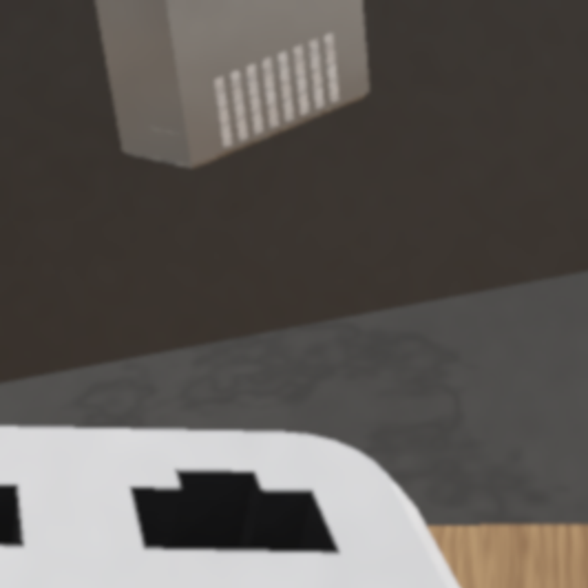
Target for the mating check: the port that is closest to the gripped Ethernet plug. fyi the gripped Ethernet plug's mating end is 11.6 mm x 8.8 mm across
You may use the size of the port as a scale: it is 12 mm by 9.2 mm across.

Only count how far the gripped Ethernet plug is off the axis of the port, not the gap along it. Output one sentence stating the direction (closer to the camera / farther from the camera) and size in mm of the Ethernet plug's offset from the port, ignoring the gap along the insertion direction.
The Ethernet plug is 3.7 mm farther from the camera.
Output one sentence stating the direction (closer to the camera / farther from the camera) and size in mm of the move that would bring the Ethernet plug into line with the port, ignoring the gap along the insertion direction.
Move it 3.7 mm closer to the camera.
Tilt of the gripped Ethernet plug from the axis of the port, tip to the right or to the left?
Right
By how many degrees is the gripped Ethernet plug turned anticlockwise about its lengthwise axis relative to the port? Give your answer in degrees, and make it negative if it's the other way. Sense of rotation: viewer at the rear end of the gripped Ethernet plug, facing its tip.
26
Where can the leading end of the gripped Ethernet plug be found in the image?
(243, 126)
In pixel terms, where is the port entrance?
(231, 518)
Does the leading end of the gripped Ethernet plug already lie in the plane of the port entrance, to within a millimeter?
No
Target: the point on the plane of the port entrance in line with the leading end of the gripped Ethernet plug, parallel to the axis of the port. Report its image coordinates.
(184, 479)
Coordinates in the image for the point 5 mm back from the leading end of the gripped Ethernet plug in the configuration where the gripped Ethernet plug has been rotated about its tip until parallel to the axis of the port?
(259, 32)
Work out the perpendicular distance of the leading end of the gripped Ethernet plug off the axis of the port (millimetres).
5.0 mm
